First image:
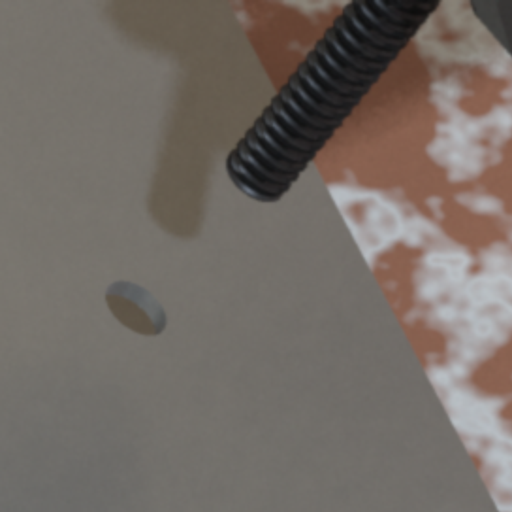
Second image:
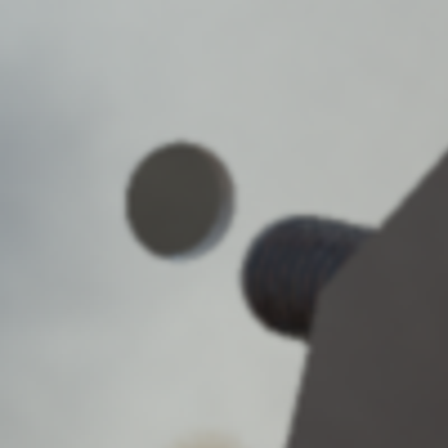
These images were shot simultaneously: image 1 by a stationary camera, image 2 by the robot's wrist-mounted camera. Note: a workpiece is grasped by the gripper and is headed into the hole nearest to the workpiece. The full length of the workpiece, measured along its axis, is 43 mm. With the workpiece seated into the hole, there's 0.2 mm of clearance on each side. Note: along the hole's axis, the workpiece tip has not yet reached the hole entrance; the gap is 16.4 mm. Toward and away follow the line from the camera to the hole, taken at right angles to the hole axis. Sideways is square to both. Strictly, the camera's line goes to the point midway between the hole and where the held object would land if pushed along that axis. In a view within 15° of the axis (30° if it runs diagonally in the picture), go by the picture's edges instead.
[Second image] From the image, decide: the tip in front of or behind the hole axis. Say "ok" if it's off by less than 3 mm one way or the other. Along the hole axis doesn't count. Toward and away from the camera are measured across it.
ok

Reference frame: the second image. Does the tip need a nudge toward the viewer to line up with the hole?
No

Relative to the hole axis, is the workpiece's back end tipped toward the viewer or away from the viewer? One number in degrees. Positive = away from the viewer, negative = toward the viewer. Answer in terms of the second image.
0

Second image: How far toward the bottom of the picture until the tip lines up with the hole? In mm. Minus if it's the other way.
-2.4

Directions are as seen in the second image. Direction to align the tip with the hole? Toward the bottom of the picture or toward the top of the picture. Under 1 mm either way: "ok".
Up
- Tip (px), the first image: (253, 178)
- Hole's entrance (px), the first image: (136, 308)
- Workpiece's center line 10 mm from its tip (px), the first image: (319, 95)
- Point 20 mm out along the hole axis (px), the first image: (258, 153)
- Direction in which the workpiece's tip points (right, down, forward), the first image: [-0.41, 0.57, 0.71]
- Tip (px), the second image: (293, 275)
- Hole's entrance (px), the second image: (180, 201)
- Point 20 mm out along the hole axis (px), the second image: (349, 236)
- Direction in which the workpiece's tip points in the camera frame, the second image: [-0.29, -0.07, 0.95]
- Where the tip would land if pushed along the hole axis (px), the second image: (160, 243)
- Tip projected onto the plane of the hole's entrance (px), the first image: (153, 303)
